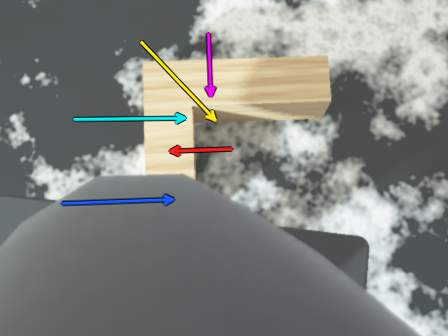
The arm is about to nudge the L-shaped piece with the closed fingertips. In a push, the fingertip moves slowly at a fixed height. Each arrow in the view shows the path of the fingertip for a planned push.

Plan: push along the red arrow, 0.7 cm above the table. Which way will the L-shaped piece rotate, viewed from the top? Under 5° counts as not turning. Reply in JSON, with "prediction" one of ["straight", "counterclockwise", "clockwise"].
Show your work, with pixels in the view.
The push goes from (231, 149) to (170, 151).
In the view, it goes mostly left.
The center of mass is at (211, 120). Projected to the push's height, it's at (211, 125).
The push's line passes below the center of mass.
Pushing left, below the center of mass, turns it clockwise.
Answer: {"prediction": "clockwise"}
